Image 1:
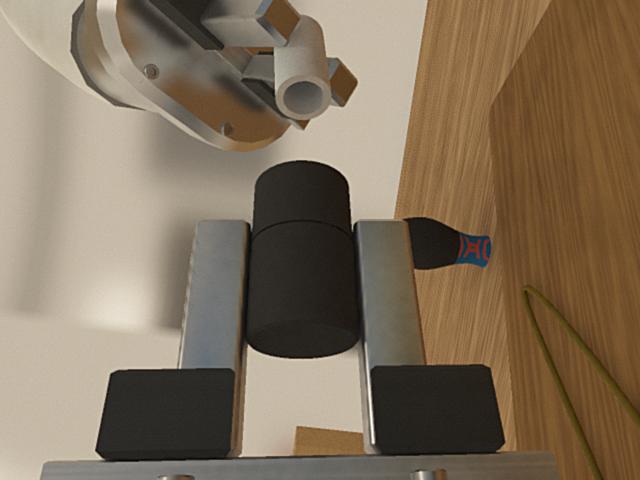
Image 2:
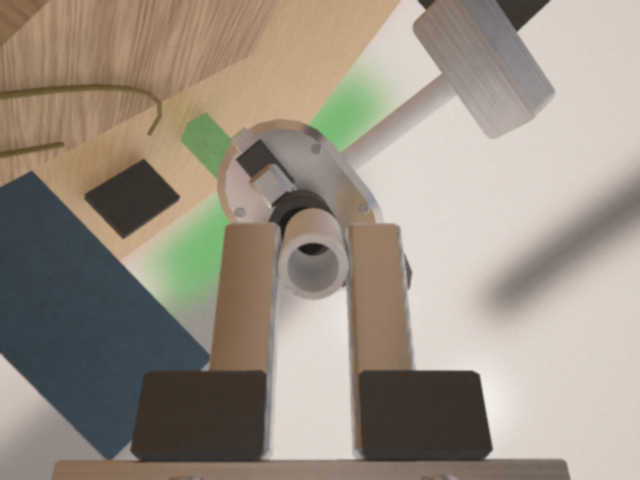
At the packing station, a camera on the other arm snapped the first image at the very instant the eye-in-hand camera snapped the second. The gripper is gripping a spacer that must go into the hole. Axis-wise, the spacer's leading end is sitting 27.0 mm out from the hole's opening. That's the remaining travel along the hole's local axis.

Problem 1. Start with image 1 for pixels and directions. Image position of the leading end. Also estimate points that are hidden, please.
(303, 98)

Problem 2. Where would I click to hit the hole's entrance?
(302, 189)

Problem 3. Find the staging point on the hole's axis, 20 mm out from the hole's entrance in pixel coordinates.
(301, 128)

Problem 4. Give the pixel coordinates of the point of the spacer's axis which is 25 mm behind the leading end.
(299, 42)

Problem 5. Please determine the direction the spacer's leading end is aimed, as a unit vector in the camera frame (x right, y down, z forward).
[0.07, 0.82, -0.57]

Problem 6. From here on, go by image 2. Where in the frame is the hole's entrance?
(302, 232)

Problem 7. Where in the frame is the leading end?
(313, 236)

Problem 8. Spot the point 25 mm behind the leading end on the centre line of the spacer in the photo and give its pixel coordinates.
(313, 263)

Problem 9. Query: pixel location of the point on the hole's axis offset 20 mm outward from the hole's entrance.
(303, 242)

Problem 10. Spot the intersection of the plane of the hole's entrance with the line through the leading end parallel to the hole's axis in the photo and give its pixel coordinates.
(310, 223)

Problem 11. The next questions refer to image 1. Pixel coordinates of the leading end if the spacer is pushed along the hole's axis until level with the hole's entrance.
(304, 179)

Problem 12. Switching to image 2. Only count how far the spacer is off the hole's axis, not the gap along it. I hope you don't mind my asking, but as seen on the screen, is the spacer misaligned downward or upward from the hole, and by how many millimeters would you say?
Upward, 3 mm

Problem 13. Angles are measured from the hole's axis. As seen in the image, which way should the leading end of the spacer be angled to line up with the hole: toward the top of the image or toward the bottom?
bottom

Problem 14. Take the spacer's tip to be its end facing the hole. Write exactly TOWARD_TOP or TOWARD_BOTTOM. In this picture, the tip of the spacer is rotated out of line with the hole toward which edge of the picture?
TOWARD_TOP
